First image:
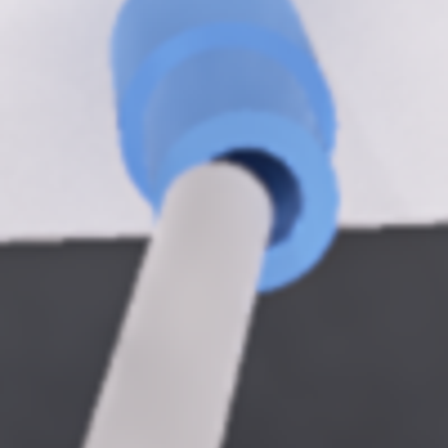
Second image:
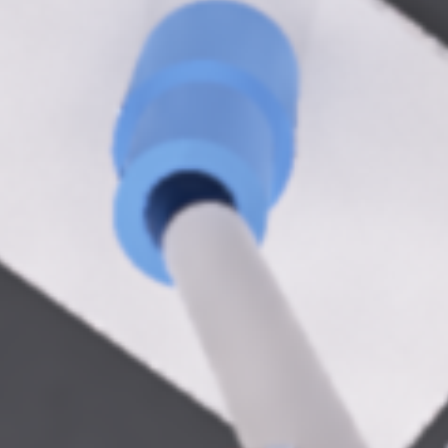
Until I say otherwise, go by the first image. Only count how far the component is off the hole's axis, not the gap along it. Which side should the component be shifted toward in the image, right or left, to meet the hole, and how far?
Right, 2 mm
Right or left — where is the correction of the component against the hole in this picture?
Right
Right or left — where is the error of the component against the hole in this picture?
Left
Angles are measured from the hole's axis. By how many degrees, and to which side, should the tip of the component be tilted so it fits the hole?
8.6° to the left
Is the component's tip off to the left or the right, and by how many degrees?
The right, 8.6°
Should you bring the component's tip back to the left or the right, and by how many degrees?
The left, 8.6°
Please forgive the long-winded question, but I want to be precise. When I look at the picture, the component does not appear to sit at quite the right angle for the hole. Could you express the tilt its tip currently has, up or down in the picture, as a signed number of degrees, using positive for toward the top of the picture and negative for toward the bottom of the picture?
+6.3°
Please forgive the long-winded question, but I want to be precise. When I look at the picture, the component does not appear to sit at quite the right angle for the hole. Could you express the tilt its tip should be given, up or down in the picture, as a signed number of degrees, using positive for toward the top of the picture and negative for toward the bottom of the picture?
-6.3°
